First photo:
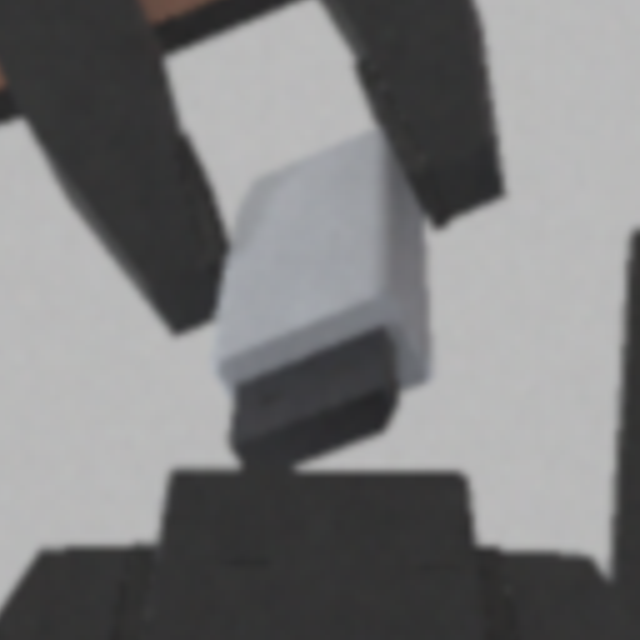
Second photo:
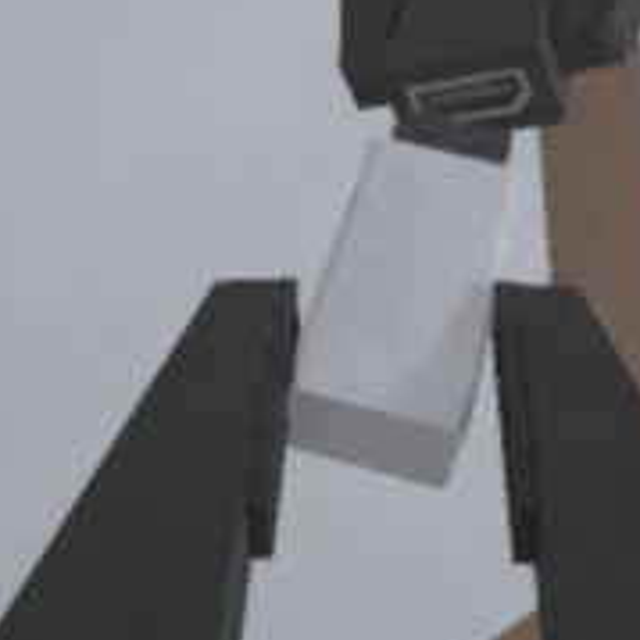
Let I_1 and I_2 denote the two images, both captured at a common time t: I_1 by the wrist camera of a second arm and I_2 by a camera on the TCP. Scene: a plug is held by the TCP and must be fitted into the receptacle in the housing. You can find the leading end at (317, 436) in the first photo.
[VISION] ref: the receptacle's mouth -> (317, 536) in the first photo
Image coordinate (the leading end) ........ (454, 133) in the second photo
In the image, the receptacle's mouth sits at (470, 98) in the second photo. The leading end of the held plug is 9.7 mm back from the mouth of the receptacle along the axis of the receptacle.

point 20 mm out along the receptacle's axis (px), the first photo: (321, 379)
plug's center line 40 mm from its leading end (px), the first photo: (331, 204)
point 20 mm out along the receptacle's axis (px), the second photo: (443, 201)
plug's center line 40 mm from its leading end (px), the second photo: (377, 409)
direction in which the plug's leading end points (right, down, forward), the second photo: [0.23, -0.57, 0.79]
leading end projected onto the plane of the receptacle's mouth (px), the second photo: (467, 86)
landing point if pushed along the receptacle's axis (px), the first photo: (315, 517)
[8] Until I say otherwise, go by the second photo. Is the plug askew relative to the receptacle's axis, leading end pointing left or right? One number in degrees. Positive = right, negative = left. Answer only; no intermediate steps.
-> 0.5
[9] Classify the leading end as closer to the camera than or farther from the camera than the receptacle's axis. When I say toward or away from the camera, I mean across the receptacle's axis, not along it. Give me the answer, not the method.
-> closer
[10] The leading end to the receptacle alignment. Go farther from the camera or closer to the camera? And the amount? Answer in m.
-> farther, 0.0017 m
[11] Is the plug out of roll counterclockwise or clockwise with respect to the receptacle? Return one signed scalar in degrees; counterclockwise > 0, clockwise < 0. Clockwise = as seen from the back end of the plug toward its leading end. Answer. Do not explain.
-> -27.3
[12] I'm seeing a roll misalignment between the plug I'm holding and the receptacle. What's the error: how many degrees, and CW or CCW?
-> 27.3° CW
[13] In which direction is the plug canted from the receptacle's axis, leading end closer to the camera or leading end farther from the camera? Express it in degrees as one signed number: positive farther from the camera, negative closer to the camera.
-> -1.8
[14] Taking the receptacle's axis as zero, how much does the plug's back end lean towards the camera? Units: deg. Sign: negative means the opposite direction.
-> -1.8
